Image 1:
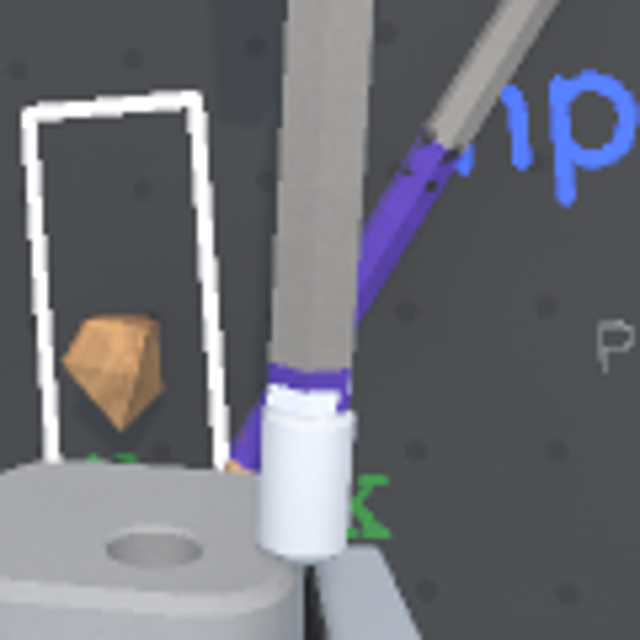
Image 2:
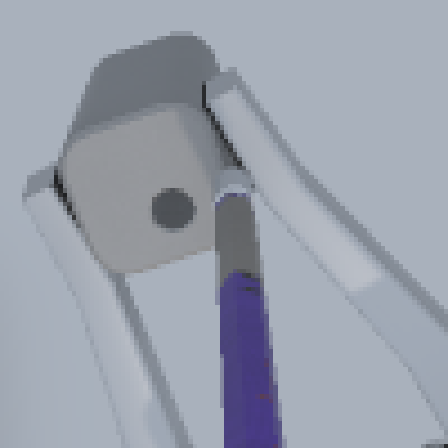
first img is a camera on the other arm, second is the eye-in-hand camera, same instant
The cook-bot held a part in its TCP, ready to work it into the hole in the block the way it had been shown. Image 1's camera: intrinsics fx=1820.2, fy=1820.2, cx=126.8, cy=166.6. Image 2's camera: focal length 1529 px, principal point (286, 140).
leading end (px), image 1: (301, 551)
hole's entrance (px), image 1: (154, 546)
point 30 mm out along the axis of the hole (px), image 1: (159, 187)
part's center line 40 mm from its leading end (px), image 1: (327, 64)
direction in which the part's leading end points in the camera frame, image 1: [-0.03, 0.98, 0.21]
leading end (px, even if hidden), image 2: (232, 185)
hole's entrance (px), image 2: (172, 209)
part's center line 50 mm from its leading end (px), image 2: (241, 283)
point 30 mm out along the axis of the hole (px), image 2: (166, 266)
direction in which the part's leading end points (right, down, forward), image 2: [-0.06, -0.27, 0.96]
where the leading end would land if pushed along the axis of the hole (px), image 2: (232, 185)
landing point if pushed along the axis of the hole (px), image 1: (301, 553)
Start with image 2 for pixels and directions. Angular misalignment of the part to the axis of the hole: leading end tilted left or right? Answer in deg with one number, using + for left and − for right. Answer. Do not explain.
1
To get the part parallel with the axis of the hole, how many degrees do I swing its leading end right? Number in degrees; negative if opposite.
1
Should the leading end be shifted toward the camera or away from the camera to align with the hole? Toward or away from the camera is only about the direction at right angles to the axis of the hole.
away
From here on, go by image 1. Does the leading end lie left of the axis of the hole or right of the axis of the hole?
right
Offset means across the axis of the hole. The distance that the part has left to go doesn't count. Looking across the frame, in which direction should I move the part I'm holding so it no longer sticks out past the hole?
To the left.
